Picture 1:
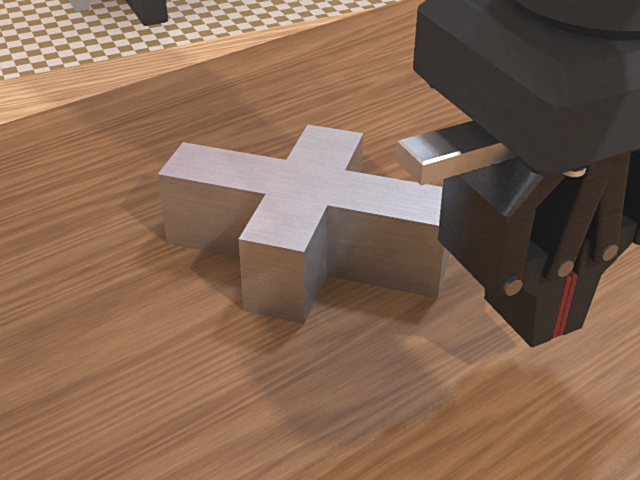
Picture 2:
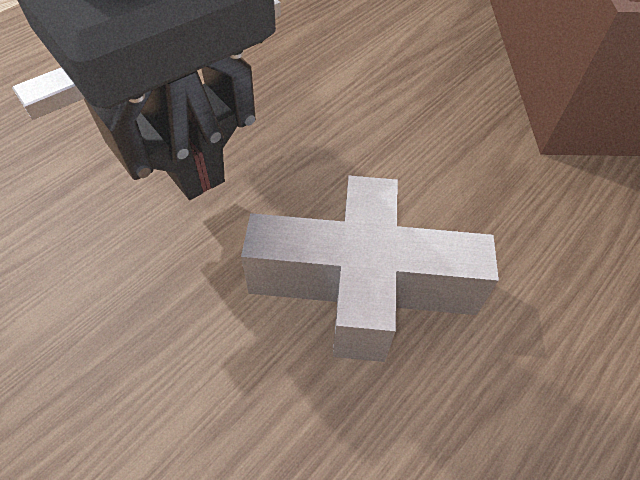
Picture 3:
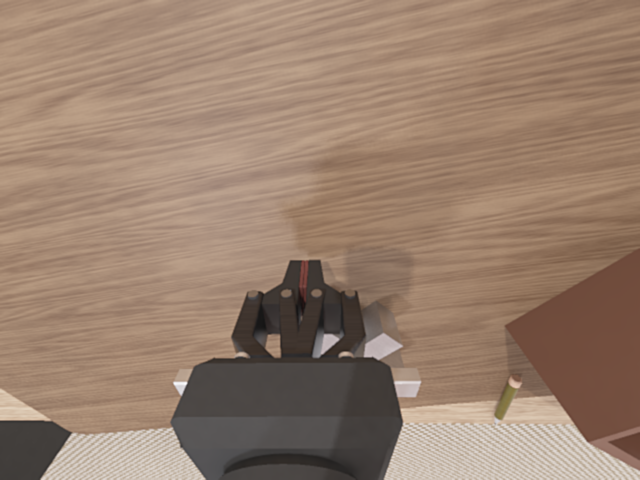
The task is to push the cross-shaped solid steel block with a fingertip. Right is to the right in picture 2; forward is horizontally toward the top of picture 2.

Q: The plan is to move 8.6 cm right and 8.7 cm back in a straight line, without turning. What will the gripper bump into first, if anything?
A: The cross-shaped solid steel block
